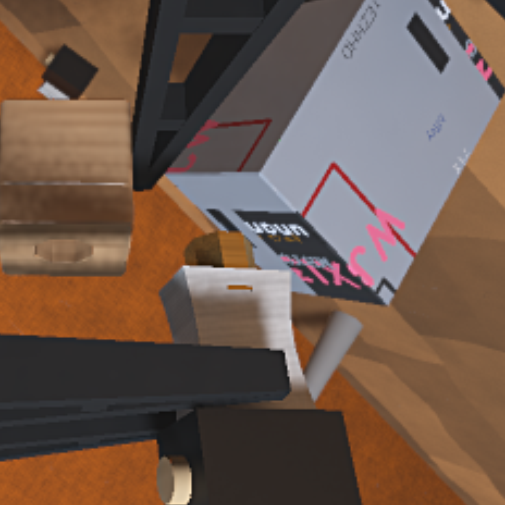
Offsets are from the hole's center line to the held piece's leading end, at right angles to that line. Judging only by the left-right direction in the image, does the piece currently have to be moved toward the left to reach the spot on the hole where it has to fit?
Yes
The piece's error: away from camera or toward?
Toward the camera.
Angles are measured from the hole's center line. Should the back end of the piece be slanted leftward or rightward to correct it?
It should be slanted leftward.
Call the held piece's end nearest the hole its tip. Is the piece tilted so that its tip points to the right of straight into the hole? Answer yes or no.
no
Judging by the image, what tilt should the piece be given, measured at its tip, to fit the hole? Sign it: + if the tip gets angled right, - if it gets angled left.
5°
